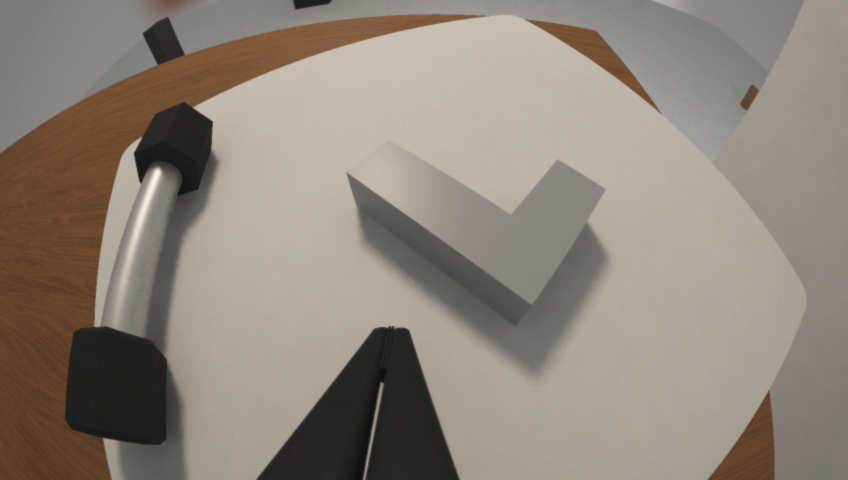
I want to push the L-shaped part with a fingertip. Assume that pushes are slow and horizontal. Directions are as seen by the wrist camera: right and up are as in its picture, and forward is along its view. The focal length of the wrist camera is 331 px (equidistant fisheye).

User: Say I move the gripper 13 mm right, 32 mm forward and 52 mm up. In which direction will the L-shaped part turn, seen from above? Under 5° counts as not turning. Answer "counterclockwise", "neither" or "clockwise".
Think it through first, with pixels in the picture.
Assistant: The push goes from (391, 332) to (427, 197).
In the picture, it goes mostly up.
The center of mass is at (482, 223).
The push's line passes left of the center of mass.
Pushing up, left of the center of mass, turns it clockwise.
Answer: clockwise
